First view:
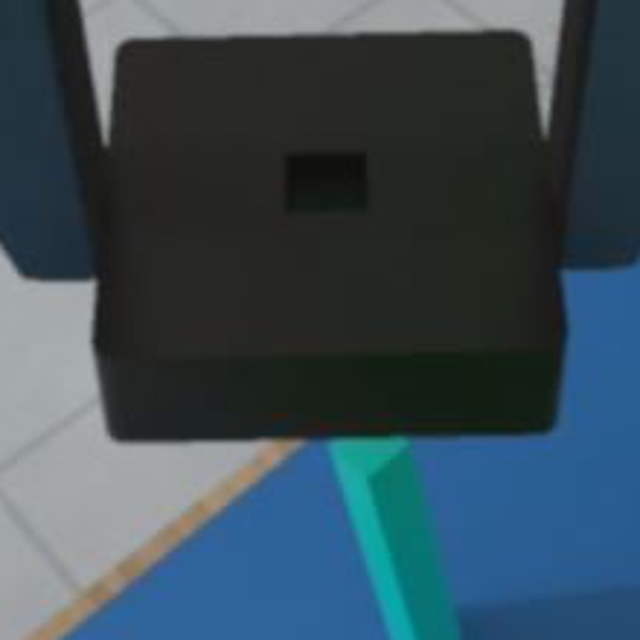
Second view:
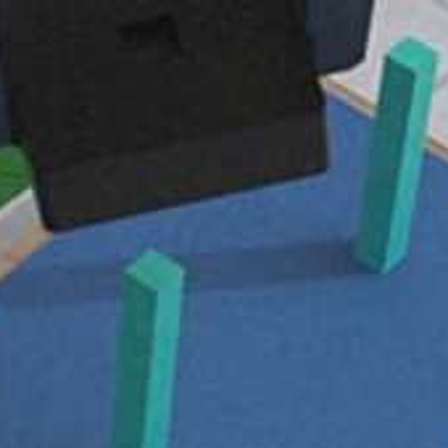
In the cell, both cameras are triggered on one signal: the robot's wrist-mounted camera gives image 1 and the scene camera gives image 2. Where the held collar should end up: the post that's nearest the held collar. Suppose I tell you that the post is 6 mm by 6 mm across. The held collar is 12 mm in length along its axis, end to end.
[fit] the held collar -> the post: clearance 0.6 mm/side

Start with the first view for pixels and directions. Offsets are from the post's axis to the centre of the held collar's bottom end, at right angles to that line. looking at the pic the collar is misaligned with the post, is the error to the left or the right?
to the right
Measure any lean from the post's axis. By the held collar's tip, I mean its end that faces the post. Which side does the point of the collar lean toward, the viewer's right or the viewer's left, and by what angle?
The viewer's left, 10°
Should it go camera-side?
No.
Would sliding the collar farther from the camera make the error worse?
No
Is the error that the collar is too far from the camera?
No
